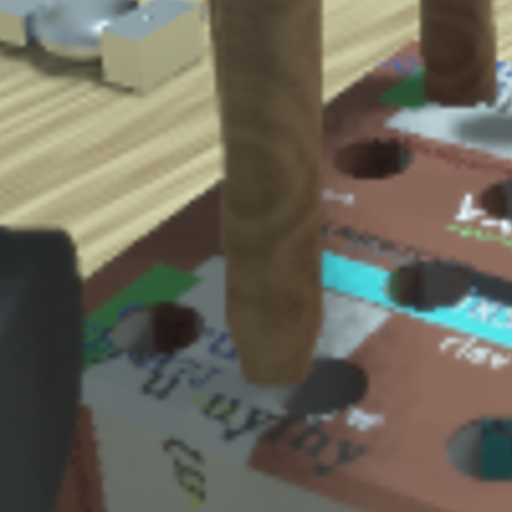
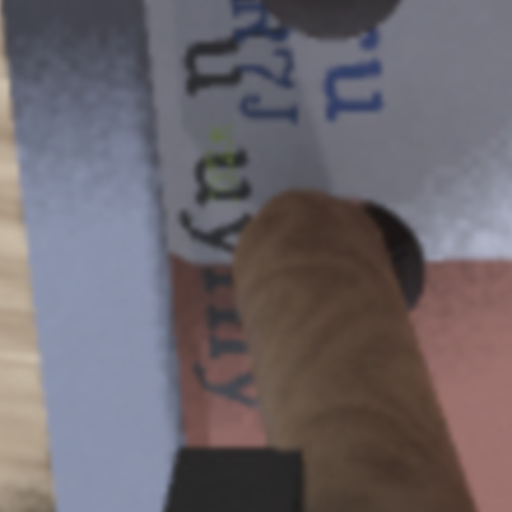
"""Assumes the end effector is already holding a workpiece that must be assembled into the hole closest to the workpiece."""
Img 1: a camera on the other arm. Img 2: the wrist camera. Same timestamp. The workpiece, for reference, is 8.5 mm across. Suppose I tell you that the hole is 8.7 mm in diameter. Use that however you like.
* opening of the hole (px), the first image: (319, 385)

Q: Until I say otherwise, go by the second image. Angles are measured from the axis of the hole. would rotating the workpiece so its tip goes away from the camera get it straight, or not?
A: no

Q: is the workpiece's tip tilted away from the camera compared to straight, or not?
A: yes

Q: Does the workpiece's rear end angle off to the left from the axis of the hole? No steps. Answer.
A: no
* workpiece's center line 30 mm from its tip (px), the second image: (360, 450)
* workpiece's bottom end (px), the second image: (301, 235)
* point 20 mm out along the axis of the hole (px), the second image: (314, 435)
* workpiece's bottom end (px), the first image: (275, 374)
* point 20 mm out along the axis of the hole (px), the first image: (304, 190)
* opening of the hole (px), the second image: (349, 268)

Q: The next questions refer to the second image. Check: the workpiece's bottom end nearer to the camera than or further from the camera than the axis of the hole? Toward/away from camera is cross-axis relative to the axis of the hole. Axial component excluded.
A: nearer
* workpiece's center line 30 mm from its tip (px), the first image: (270, 40)
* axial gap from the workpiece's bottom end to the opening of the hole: 2 mm
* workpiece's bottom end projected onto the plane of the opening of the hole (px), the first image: (277, 390)

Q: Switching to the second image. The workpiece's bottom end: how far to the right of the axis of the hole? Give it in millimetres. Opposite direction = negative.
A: -3

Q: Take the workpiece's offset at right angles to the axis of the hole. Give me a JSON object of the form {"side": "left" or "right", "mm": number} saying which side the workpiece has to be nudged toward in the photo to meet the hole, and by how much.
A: {"side": "right", "mm": 3}
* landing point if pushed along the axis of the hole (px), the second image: (304, 222)
